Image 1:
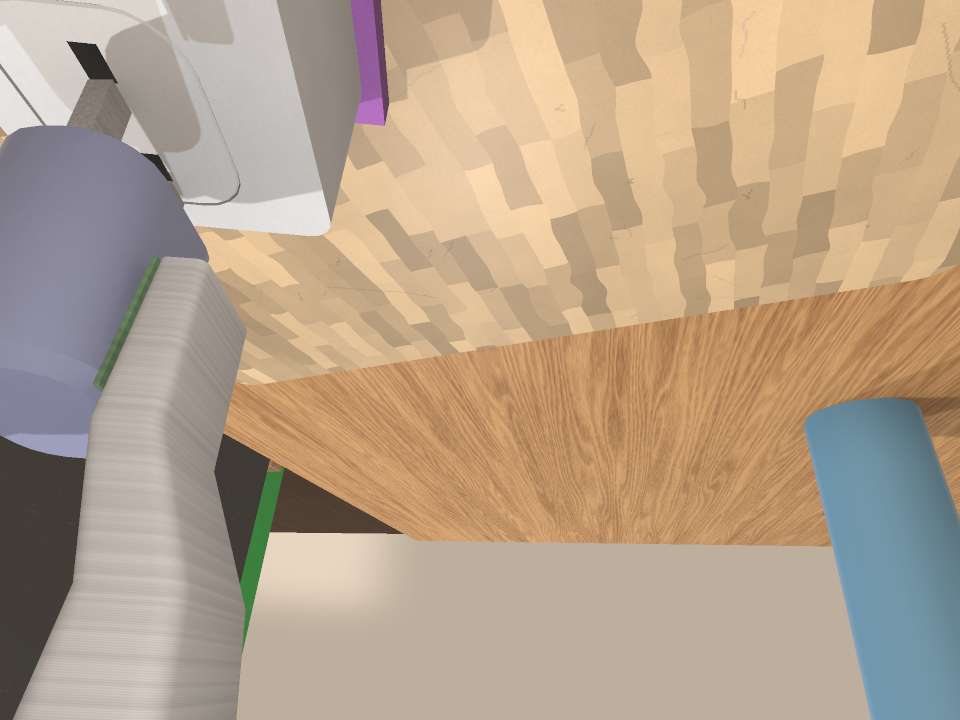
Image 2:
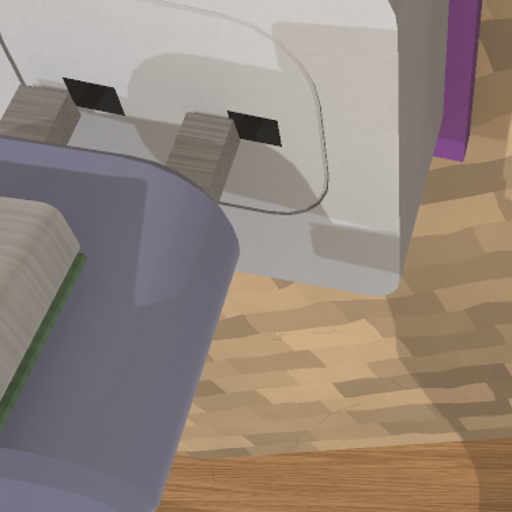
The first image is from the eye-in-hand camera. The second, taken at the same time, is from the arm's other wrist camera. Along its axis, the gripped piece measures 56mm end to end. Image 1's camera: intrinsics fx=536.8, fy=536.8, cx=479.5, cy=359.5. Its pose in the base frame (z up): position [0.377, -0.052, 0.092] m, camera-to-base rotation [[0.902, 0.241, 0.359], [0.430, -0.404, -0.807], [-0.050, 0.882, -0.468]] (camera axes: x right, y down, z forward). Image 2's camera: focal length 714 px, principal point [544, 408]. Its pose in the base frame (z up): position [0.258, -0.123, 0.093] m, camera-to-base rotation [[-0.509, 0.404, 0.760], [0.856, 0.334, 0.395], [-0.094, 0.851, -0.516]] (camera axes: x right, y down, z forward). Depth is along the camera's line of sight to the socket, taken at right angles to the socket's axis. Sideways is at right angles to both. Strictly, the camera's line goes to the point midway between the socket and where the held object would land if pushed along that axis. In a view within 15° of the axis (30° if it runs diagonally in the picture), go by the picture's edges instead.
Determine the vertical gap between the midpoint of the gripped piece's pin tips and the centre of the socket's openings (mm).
0.7 mm

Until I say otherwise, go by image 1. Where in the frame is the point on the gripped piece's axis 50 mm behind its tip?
[61, 380]

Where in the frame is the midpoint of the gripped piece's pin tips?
[142, 147]

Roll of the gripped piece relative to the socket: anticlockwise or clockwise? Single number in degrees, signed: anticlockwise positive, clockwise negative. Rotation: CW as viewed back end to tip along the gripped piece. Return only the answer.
1

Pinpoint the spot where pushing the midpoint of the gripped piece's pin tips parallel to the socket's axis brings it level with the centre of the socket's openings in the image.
[143, 145]

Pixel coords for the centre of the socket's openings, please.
[126, 120]

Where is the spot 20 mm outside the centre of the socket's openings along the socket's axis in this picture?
[83, 201]

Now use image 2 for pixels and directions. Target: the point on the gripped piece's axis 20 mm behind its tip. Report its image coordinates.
[84, 224]

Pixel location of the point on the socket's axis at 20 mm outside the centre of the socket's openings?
[118, 213]

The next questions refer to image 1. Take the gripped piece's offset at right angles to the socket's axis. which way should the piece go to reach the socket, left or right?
left

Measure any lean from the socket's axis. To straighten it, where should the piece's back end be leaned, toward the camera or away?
It should be leaned away from the camera.

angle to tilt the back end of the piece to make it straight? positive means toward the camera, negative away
-5°

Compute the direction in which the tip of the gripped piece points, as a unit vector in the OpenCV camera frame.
[-0.07, -0.87, 0.48]

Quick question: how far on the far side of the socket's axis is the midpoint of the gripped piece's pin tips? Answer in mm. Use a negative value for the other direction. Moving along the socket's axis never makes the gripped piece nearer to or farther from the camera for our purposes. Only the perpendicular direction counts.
3.9

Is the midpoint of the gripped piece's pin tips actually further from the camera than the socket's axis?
Yes

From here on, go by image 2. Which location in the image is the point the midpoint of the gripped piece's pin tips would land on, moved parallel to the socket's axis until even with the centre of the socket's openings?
[136, 107]

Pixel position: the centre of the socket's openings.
[175, 113]

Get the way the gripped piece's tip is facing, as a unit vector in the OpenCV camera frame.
[0.09, -0.91, 0.41]

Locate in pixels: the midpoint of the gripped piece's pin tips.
[134, 110]
